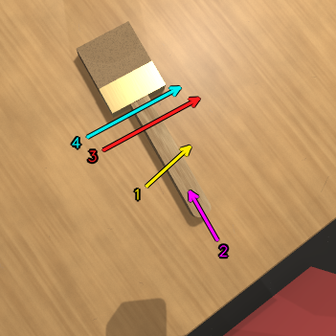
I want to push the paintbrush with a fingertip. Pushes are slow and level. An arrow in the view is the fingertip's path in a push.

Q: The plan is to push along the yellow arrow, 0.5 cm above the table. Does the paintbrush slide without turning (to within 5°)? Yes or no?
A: No
